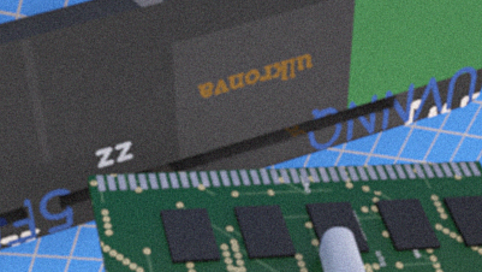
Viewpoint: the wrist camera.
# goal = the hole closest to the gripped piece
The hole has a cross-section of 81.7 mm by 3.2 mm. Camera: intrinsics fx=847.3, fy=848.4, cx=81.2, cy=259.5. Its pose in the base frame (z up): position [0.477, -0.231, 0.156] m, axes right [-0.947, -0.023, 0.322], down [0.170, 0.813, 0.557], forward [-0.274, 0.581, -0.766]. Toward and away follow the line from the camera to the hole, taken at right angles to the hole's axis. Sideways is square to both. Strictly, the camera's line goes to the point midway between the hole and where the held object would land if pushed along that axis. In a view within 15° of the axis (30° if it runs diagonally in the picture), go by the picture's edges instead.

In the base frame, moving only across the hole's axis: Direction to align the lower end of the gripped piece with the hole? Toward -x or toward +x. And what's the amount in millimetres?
-x, 0.8 mm
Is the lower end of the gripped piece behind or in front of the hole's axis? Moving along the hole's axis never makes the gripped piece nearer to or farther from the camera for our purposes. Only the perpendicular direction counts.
in front
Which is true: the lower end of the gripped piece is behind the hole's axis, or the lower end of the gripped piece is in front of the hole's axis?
in front
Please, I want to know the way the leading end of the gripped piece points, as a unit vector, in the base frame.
[-0.16, -0.32, -0.93]
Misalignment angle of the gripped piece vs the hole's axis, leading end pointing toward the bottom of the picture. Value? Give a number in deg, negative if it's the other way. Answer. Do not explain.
-20
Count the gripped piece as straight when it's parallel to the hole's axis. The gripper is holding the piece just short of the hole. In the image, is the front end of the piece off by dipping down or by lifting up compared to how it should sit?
up
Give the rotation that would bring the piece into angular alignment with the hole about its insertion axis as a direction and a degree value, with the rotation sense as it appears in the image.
anticlockwise 9 deg
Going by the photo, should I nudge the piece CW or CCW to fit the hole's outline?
Nudge it 9° CCW.
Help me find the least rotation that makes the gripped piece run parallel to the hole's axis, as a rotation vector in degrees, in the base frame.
[19, -10, 0]
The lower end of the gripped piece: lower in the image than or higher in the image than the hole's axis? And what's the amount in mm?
higher, 4.9 mm
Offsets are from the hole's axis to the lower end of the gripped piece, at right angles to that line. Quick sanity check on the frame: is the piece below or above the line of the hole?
Above
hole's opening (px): (234,150)
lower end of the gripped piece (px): (290,169)
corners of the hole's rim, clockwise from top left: (61,196), (395,95), (393,108), (63,208)
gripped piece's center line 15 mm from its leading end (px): (312,230)
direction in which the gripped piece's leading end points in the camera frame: [-0.14, -0.80, 0.58]
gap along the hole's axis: 22.8 mm
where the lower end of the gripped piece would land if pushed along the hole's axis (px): (236,119)
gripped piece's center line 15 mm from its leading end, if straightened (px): (332,209)
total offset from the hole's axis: 7.6 mm
